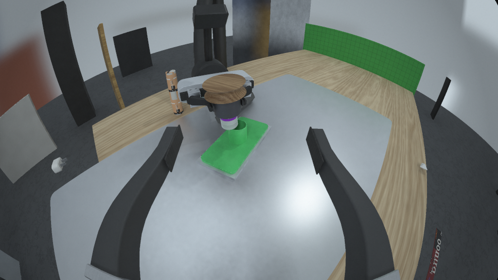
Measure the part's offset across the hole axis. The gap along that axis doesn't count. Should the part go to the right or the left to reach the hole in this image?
The right
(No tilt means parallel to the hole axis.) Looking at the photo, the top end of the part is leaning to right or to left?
left
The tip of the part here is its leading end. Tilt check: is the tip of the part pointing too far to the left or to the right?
right
